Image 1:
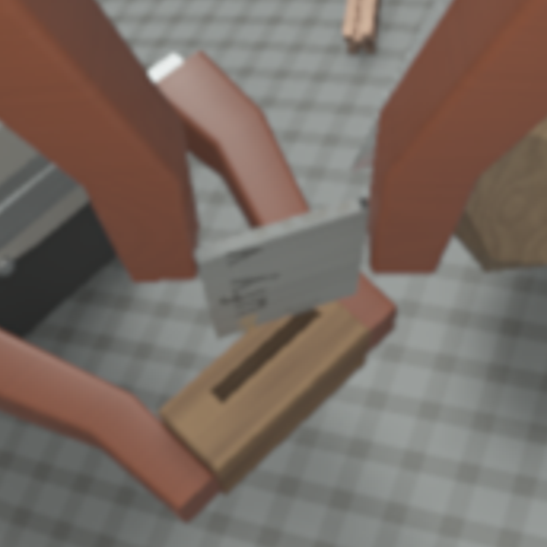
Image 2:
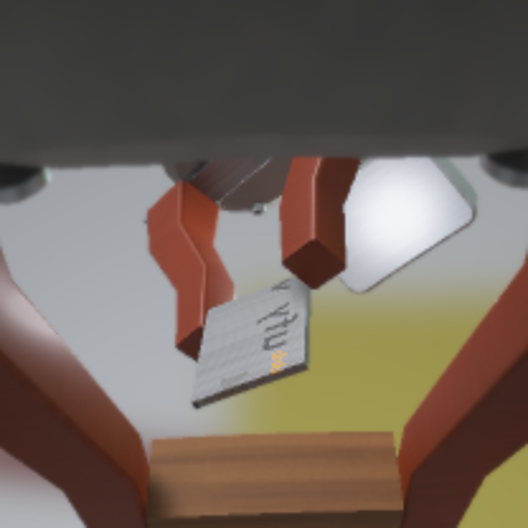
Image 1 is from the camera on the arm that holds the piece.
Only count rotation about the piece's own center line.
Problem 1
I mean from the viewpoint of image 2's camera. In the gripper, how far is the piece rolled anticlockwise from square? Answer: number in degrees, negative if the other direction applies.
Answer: -17
